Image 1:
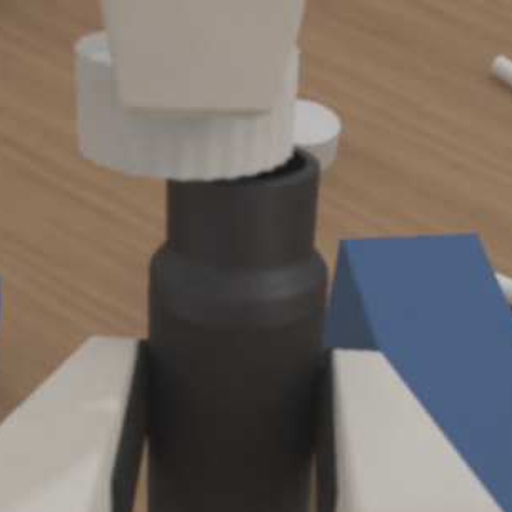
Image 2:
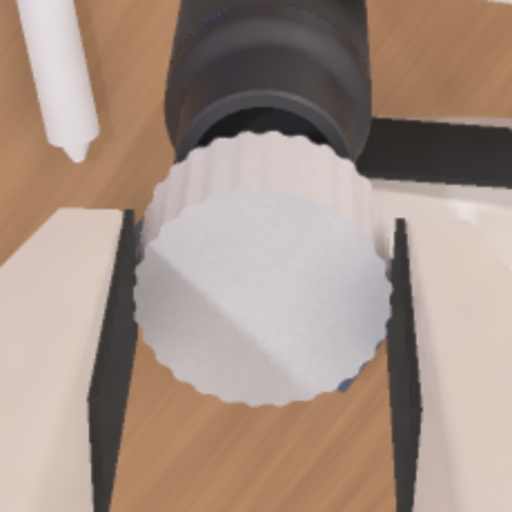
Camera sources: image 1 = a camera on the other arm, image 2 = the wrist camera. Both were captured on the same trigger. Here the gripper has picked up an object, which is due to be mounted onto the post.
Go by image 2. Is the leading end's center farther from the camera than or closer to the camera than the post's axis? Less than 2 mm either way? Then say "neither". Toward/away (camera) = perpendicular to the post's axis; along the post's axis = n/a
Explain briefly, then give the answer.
Image 2: leading end at (265, 241), post at (264, 174)
Image 1: leading end at (185, 146), post at (243, 159)
Let g be the gap along the axis, d the offset away from image 2's camera, and s the offset to the right in image 2
s ≈ 0.5 mm
In image 2 it looks 7.1 mm out along the axis: 0.48 g + 0.88 d = 7.1
In image 1 it looks 1.3 mm out along the axis: 0.96 g - 0.01 d - 0.29 s = 1.3
Solving: g = 1.6 mm, d = 7.2 mm
=> Farther

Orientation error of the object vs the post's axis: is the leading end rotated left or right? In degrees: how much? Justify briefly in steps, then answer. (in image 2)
Leading end at (265, 241)
10 mm back along its center line: (262, 292)
If it were straight, that would be at (262, 292)
The difference has a component of 0.1 px left
At about 9.9 px/mm, that's 0.1 / 9.9 = 0.0 mm
Its back end leans asin(0.0 / 10) = 0° that way
=> 0 degrees

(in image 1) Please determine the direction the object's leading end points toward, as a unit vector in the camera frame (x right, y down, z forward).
[-0.02, 0.86, 0.51]

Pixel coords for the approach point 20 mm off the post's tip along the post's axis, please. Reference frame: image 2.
(258, 276)

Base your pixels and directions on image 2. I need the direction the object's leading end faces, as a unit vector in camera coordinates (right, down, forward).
[0.03, -0.58, 0.82]

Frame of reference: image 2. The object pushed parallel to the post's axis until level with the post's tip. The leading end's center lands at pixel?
(265, 233)

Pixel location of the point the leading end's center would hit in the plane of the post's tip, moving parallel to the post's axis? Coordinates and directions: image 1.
(185, 158)
